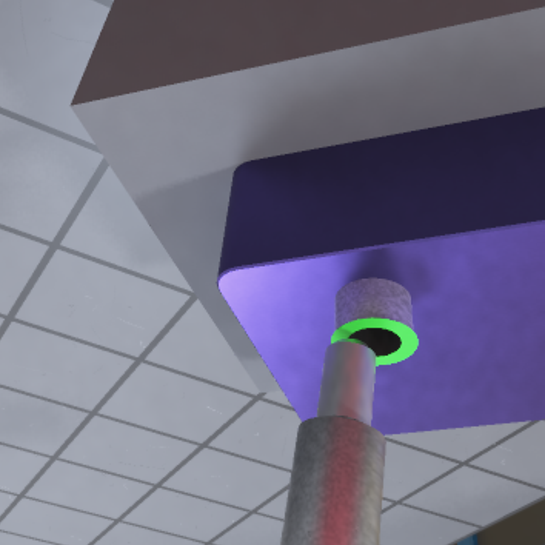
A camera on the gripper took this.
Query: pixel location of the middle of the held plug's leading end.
[351, 347]
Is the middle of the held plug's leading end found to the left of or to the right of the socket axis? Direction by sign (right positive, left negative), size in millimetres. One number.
-3.8
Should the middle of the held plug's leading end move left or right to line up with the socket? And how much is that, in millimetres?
3.8 mm right
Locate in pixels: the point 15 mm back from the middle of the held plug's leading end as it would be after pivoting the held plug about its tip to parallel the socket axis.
[352, 442]
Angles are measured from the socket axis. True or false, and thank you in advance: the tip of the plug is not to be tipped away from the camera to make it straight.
False
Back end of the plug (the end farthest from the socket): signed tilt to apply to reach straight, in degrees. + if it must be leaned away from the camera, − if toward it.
-2°
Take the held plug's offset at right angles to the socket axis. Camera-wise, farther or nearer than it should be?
Nearer
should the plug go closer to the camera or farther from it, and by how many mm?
farther from the camera, 2.3 mm
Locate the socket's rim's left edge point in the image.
[347, 342]
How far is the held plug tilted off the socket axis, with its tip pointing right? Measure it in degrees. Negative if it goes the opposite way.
7
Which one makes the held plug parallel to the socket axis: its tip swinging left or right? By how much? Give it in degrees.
7 degrees left
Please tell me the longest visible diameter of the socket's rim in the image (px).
54
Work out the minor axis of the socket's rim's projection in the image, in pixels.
29
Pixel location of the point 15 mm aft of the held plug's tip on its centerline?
[341, 443]
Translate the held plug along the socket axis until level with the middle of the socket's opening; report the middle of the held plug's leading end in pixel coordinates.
[351, 334]
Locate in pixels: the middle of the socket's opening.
[374, 342]
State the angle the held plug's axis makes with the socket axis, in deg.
7
